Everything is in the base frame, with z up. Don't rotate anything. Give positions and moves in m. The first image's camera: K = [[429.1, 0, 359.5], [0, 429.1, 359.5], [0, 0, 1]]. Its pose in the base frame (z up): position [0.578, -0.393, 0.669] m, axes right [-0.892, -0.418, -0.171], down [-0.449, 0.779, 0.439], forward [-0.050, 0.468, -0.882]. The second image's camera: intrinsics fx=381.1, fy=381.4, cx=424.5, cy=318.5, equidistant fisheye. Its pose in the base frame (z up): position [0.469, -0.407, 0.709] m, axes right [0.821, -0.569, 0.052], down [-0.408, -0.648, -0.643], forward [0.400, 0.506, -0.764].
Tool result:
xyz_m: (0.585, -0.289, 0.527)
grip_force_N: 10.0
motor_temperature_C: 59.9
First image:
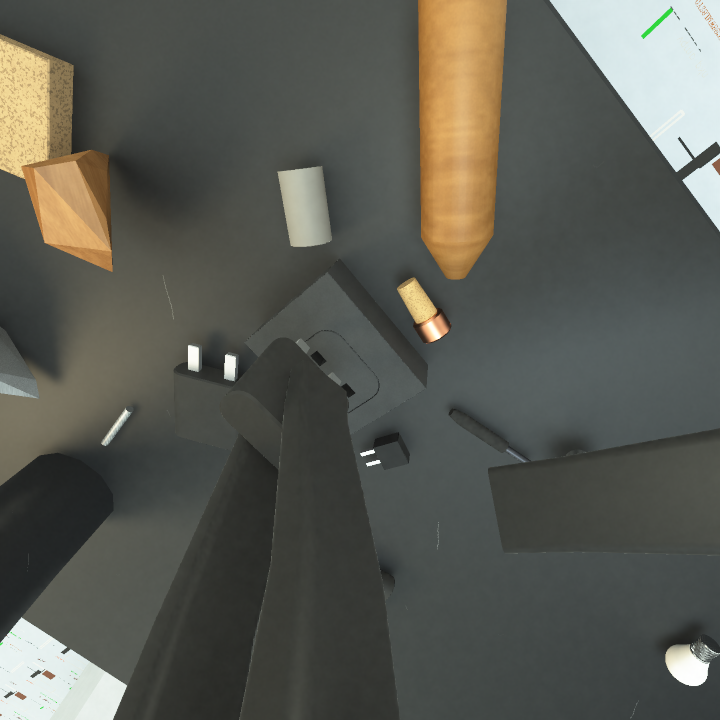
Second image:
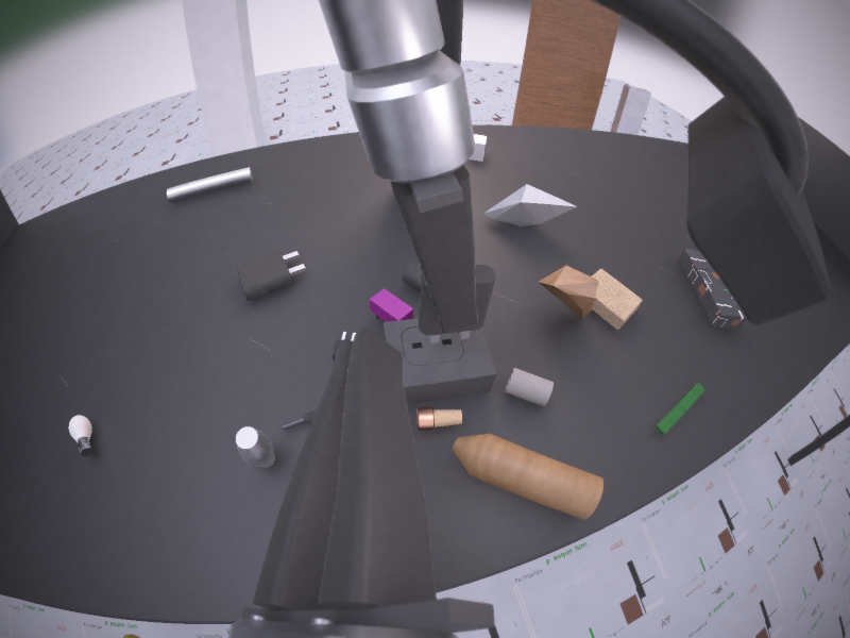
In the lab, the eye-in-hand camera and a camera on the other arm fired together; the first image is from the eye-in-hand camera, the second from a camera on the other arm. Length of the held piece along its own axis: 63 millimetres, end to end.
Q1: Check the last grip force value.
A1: 10.0 N
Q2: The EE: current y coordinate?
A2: -0.289
